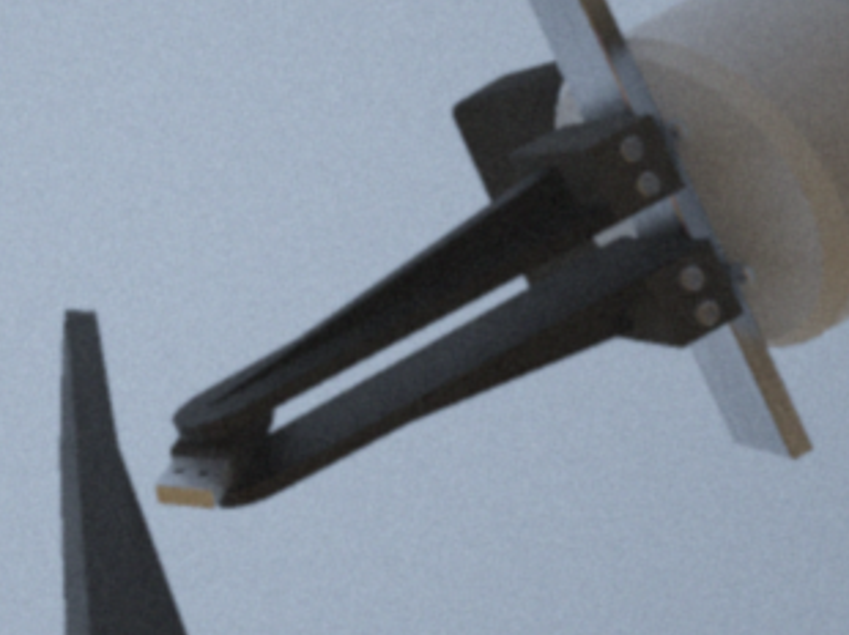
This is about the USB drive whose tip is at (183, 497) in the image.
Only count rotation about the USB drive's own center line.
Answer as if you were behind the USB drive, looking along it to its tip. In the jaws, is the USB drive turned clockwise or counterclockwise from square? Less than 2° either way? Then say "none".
Counterclockwise
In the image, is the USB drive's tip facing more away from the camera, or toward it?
Toward
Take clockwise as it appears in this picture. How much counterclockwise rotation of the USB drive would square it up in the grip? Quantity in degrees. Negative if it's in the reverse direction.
+19
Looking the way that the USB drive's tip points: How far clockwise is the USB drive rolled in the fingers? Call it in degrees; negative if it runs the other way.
-19
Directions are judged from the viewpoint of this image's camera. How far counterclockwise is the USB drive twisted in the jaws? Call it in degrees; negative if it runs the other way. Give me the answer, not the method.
-19
